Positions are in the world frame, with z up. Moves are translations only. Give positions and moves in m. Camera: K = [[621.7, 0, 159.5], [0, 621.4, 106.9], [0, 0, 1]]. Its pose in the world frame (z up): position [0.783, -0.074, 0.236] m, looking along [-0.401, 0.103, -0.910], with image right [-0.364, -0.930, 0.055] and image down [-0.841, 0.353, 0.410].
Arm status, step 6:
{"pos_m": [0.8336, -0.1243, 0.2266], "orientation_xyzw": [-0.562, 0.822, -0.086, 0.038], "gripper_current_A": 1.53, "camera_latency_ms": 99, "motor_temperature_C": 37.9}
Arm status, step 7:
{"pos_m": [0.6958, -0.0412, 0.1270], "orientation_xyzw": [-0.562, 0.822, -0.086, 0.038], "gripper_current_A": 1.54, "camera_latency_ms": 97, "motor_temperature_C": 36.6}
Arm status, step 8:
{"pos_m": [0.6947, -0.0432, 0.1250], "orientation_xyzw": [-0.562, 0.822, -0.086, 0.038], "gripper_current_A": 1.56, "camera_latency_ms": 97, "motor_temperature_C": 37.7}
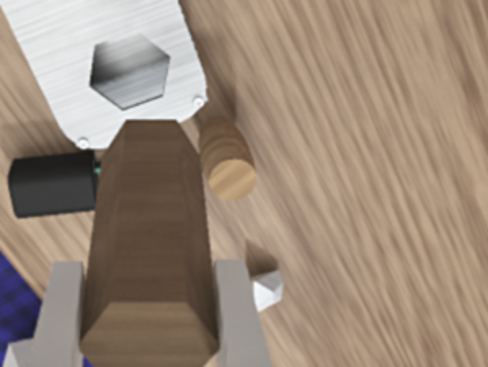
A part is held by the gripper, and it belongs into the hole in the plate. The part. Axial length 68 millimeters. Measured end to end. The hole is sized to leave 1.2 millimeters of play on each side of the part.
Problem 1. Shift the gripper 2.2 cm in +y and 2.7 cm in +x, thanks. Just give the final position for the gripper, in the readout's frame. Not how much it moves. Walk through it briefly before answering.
Now at [0.6947, -0.0432, 0.1250]
Move by [0.0270, 0.0220, 0.0000]
x: 0.6947 + 0.0270 = 0.7217
y: -0.0432 + 0.0220 = -0.0212
z: 0.1250 + 0.0000 = 0.1250
Answer: [0.7217, -0.0212, 0.1250]
